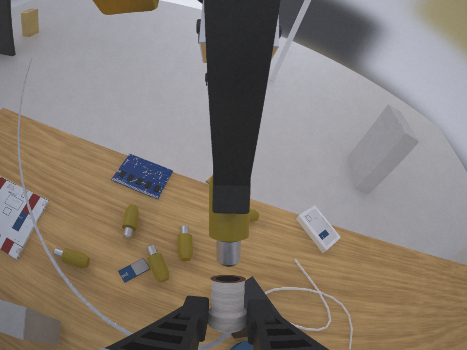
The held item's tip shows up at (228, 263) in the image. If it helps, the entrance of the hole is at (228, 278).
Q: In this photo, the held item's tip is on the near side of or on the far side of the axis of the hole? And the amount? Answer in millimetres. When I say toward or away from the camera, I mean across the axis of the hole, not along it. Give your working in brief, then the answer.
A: Tip at (228, 263), hole at (228, 278)
Gap along the axis ≈ 7.5 mm
Pushed straight in, it lands at (228, 278)
Its miss has a component of 0.0 px to the far side
Scale that way ≈ 0.5 px/mm
Offset = 0.0 / 0.5 = 0.0 mm
Answer: 0.0 mm

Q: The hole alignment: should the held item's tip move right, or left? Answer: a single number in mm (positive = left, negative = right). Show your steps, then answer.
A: Tip at (228, 263), hole at (228, 278)
Gap along the axis ≈ 7.5 mm
Pushed straight in, it lands at (228, 278)
Its miss has a component of 0.1 px right
Scale that way ≈ 2.17 px/mm
Offset = 0.1 / 2.17 = 0.0 mm
Answer: 0.0

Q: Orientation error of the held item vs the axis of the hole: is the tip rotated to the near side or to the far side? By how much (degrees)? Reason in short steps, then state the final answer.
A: If it were straight, the held item would be seen about 80° from end-on
It's seen about 65° from end-on
Its back end leans 80 - 65 = 15° to the near side, so its tip points to the far side
Answer: 15° to the far side

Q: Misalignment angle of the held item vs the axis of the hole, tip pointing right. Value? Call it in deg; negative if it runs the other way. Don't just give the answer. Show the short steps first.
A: Tip at (228, 263)
20 mm back along its center line: (229, 221)
If it were straight, that would be at (229, 220)
The difference has a component of 0.0 px left
At about 2.23 px/mm, that's 0.0 / 2.23 = 0.0 mm
Its back end leans asin(0.0 / 20) = 0° that way
Answer: 0
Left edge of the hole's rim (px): (215, 278)
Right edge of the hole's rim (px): (240, 278)
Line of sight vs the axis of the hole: 76°
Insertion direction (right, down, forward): [-0.02, 0.98, -0.19]
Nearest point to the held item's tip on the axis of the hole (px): (228, 263)
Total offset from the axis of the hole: 0.0 mm
